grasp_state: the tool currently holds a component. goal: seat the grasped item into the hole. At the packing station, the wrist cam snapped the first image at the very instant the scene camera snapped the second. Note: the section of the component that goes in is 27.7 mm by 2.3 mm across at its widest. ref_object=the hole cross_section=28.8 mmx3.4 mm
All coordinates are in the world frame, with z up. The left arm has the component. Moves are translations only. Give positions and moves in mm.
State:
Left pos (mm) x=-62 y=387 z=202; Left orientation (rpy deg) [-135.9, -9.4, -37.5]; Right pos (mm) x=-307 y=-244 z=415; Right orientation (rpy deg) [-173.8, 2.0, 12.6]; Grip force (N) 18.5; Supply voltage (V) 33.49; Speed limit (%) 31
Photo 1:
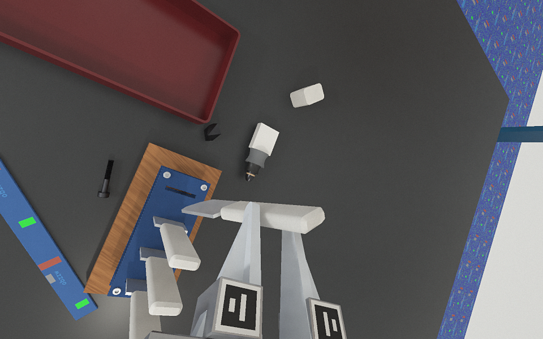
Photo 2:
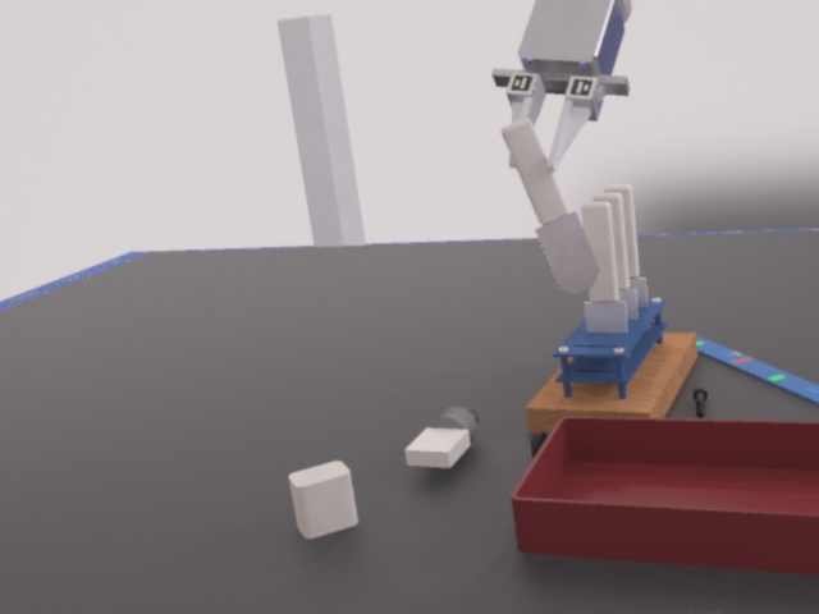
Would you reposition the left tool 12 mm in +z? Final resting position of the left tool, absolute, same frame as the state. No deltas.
x=-62 y=387 z=214
